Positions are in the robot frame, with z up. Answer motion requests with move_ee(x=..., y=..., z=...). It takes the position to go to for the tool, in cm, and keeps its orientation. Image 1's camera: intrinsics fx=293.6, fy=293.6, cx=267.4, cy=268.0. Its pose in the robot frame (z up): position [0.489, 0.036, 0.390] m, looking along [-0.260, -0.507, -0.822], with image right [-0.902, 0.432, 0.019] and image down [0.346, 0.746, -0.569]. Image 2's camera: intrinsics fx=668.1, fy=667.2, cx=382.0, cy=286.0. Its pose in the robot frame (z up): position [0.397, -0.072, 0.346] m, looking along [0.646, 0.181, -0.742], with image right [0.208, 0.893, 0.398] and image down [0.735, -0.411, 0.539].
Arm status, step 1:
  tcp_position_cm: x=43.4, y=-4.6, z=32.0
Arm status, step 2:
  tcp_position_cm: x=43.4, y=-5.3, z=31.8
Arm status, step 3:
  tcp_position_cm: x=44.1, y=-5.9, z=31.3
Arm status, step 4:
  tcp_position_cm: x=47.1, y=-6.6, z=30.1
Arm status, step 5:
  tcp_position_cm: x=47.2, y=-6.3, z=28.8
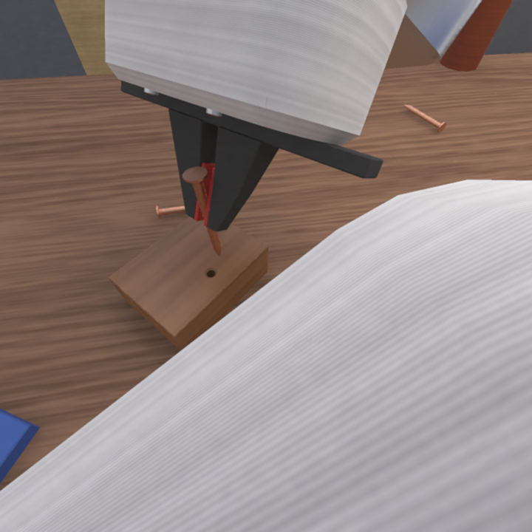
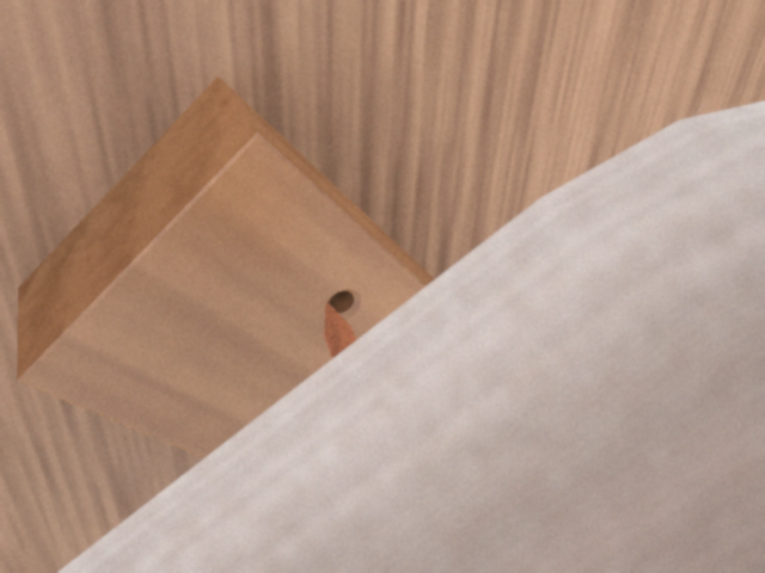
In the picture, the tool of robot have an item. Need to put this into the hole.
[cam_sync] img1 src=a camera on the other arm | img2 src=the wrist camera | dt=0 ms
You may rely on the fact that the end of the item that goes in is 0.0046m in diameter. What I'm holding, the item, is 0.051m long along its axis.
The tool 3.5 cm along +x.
move_ee(x=50.7, y=-6.3, z=28.8)

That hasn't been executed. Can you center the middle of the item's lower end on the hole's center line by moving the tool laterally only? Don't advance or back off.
move_ee(x=47.9, y=-5.9, z=28.8)

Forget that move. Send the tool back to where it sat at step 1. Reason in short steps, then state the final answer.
Now at x=47.2, y=-6.3, z=28.8
Move by x=-3.8, y=1.7, z=3.2
x: 47.2 - 3.8 = 43.4
y: -6.3 + 1.7 = -4.6
z: 28.8 + 3.2 = 32.0
So: move_ee(x=43.4, y=-4.6, z=32.0)
